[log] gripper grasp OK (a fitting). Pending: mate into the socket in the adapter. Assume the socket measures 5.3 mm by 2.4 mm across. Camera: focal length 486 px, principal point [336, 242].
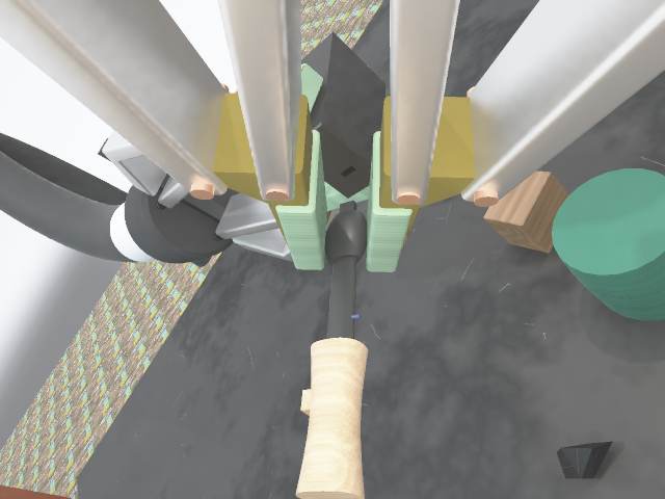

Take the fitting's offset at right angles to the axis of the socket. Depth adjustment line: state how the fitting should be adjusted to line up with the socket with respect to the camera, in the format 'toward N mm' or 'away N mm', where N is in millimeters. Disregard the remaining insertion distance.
toward 0.9 mm
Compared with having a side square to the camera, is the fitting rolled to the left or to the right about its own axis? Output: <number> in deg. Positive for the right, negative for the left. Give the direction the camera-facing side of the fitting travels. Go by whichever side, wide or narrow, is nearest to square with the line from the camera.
-27
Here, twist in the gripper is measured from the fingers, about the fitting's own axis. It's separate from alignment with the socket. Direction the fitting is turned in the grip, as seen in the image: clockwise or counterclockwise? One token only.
counterclockwise
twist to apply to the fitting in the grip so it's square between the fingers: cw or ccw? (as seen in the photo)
cw
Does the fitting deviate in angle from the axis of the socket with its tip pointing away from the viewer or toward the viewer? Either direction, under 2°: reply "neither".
neither
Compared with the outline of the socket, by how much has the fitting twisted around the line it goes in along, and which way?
Clockwise, 19°.
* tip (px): [348, 203]
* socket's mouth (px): [348, 171]
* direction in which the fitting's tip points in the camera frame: [0.06, -0.79, 0.61]
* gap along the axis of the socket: 13.6 mm
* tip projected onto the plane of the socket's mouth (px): [350, 173]
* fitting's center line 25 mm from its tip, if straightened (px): [344, 268]
